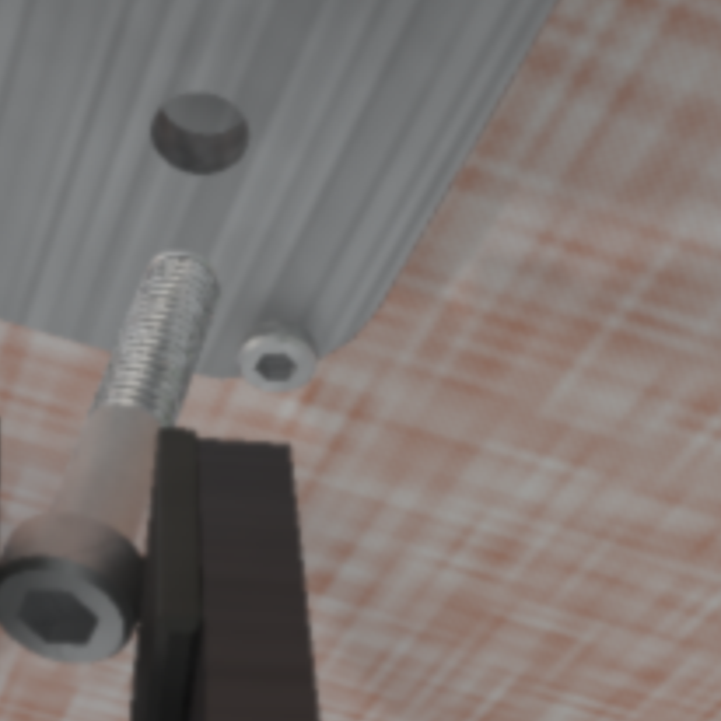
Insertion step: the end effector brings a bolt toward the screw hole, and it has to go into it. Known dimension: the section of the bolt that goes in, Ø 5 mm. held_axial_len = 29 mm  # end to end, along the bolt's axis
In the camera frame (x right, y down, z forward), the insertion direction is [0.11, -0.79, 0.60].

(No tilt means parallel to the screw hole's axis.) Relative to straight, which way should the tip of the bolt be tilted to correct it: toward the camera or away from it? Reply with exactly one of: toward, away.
toward
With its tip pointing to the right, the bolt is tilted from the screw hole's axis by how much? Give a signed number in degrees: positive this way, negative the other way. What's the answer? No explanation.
7.8
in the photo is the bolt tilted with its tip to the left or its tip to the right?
right
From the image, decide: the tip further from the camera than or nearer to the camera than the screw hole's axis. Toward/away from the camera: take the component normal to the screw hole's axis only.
Further
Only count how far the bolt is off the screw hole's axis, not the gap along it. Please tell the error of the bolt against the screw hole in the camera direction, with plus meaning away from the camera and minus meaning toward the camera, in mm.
+2.5 mm
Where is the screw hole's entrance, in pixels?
[199, 134]
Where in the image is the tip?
[183, 282]
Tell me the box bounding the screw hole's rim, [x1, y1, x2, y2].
[150, 92, 249, 174]
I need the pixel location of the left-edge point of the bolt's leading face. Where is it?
[146, 273]
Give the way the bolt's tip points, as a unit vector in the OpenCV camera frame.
[0.24, -0.70, 0.67]
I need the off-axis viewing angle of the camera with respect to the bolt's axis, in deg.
37.1°
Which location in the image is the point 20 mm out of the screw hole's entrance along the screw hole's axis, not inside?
[170, 348]
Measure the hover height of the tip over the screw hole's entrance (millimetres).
11.5 mm
